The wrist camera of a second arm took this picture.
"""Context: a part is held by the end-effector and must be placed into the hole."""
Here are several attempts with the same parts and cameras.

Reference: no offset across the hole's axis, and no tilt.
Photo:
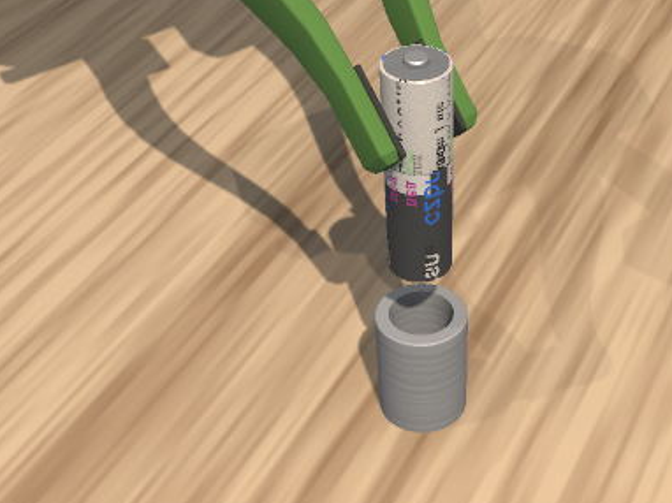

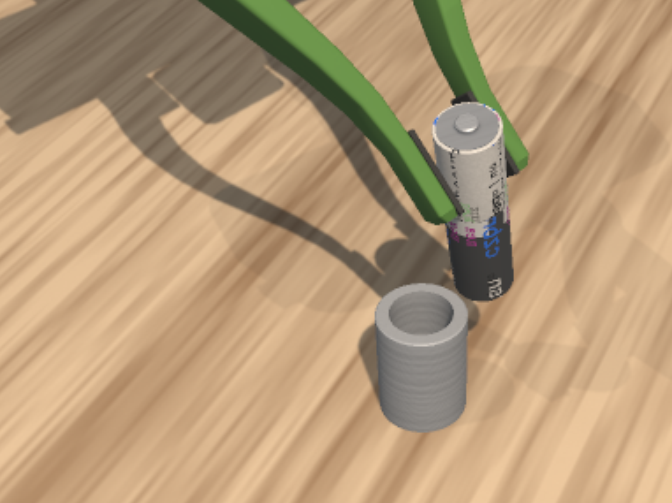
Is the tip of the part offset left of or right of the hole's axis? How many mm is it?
14.6 mm right
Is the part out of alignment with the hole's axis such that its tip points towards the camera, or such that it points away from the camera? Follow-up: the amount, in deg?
12° away
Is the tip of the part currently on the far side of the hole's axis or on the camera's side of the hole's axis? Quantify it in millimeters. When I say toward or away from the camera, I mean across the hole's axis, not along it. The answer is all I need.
9.3 mm to the far side
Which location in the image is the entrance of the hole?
x=421, y=312
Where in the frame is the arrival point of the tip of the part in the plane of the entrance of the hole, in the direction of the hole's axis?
x=483, y=286
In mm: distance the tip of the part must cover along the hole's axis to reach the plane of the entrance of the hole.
2.7 mm
